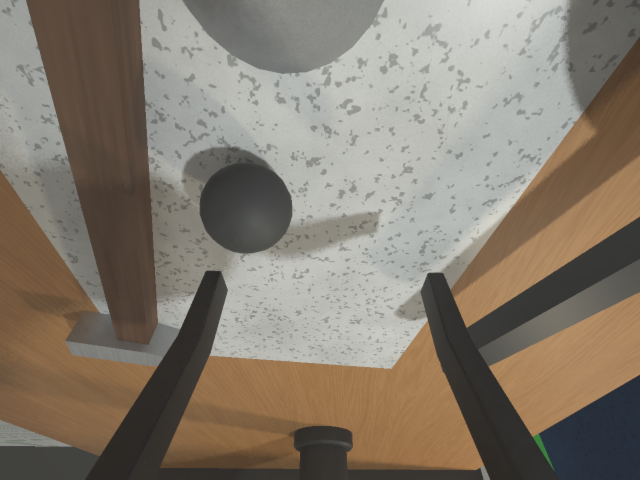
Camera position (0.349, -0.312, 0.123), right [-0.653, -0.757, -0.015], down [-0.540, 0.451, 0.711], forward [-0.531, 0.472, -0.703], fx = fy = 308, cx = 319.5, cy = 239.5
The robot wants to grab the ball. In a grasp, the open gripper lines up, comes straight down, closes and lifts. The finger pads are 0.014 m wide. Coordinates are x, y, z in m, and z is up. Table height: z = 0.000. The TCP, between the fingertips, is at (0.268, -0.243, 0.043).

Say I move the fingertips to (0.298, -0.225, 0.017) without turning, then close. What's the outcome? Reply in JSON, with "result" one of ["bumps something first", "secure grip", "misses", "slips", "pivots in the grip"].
{"result": "secure grip"}

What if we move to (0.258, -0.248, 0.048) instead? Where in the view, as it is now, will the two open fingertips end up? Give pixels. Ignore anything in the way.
(248, 297) and (448, 299)

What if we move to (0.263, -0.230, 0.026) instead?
(225, 268) and (396, 270)

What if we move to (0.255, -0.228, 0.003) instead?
(243, 244) and (393, 246)
